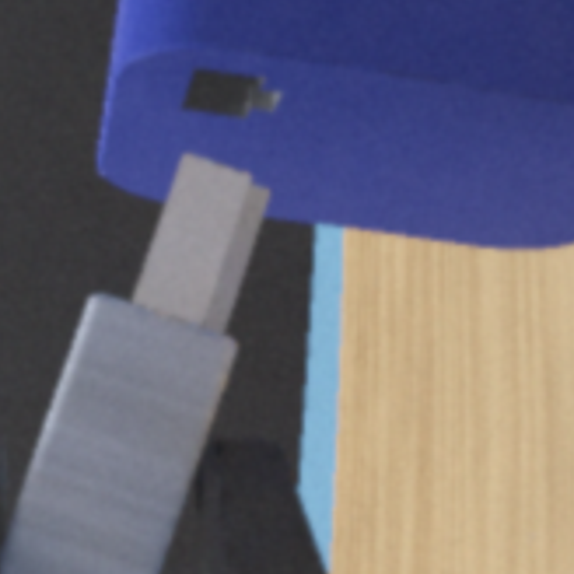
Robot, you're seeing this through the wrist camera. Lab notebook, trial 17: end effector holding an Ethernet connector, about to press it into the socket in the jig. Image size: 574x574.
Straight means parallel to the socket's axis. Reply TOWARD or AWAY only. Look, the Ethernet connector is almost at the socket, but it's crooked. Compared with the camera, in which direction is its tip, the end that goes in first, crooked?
TOWARD

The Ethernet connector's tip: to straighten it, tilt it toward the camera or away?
Away, by 5°.

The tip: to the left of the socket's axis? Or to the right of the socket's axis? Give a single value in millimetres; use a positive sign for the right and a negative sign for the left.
+0.3

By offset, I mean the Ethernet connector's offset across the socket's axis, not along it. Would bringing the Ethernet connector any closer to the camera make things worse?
Yes

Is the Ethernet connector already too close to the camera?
Yes

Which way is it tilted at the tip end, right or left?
right

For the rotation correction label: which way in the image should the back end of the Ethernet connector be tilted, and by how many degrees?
Right, 12°

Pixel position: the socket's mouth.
(221, 94)

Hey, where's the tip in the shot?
(214, 176)

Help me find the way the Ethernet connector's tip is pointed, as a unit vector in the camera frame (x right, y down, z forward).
[0.33, -0.93, 0.15]

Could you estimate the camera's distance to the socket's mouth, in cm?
13.5 cm

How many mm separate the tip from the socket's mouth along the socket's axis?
9.4 mm

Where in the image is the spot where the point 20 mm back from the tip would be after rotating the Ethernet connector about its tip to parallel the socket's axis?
(191, 380)

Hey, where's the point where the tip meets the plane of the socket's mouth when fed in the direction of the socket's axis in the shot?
(224, 86)

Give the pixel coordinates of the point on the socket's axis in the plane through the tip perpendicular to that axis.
(211, 182)
